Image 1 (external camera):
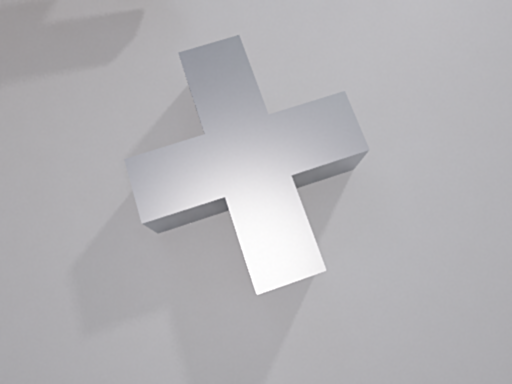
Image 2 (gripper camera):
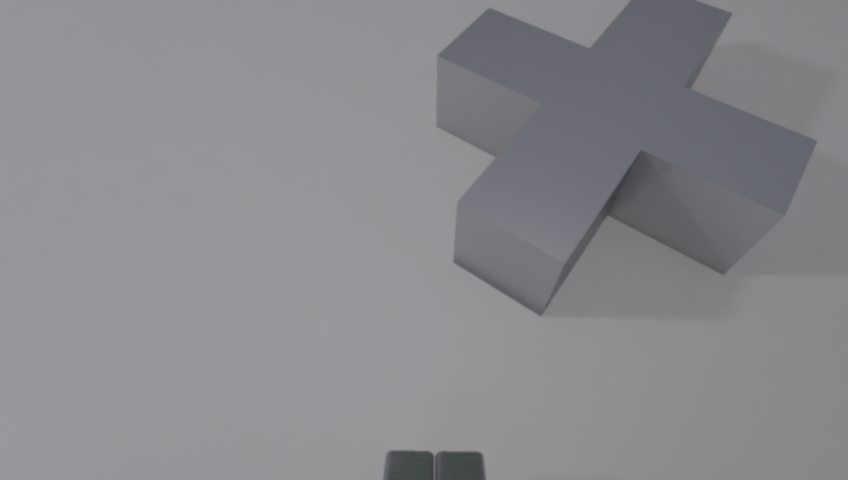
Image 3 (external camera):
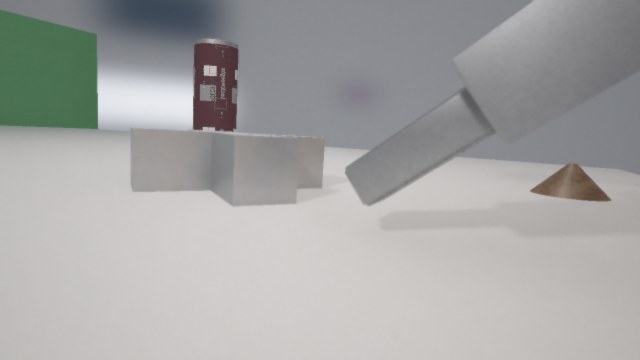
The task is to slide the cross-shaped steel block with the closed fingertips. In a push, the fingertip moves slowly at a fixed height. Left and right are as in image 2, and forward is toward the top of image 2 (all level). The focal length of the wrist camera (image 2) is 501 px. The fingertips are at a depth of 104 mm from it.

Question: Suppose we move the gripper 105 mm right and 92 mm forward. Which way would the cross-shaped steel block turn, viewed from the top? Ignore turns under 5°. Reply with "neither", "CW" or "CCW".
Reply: CCW

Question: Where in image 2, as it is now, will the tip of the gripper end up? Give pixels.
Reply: (779, 137)
